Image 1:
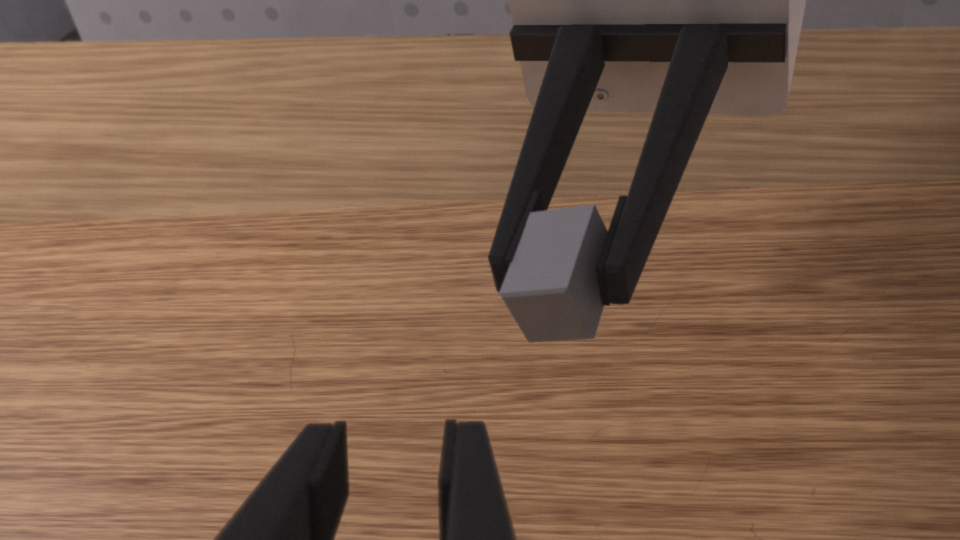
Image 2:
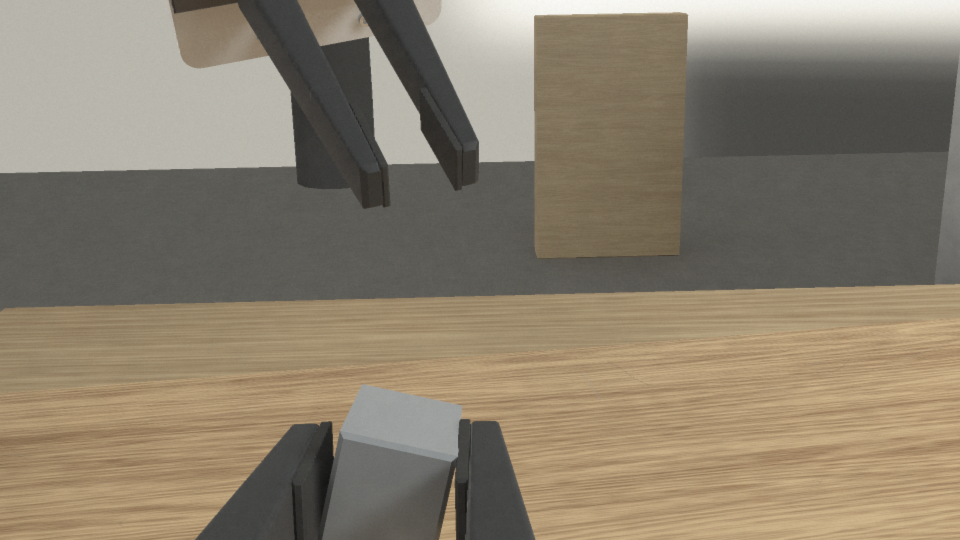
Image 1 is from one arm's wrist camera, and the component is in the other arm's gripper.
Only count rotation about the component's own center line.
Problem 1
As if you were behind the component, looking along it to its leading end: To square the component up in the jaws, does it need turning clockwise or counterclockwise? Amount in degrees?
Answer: Counterclockwise, 13°

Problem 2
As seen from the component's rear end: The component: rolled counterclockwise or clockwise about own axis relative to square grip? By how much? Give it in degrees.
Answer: Clockwise, 13°

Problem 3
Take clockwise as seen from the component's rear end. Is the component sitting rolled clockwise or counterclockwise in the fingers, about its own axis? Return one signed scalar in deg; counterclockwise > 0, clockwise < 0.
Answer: -13

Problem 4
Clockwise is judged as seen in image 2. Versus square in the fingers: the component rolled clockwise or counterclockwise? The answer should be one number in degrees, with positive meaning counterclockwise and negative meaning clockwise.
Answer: -13
